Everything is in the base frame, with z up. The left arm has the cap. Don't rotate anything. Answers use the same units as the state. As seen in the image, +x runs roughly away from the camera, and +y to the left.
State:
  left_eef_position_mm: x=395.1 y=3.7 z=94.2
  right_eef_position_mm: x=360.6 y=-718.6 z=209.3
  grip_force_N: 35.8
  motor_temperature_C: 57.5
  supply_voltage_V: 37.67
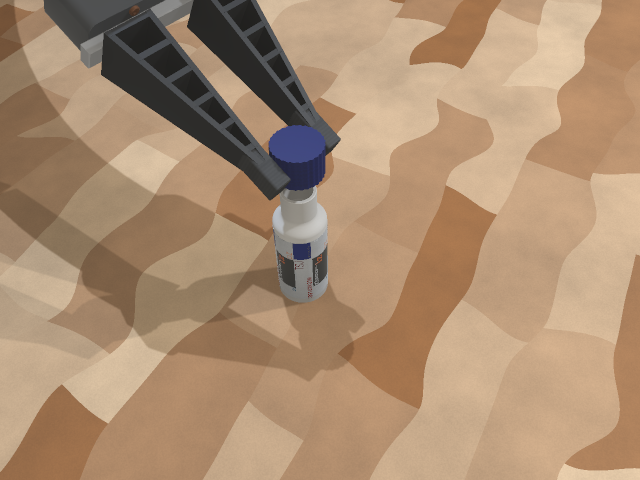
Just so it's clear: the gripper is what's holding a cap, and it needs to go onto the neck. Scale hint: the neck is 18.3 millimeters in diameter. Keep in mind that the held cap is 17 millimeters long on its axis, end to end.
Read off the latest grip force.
35.8 N
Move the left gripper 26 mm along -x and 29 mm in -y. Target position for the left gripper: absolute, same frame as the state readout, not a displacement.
x=369.1 y=-25.3 z=94.2
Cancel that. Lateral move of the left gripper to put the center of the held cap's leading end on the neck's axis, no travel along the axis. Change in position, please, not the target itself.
x=0.6 y=0.6 z=0.0
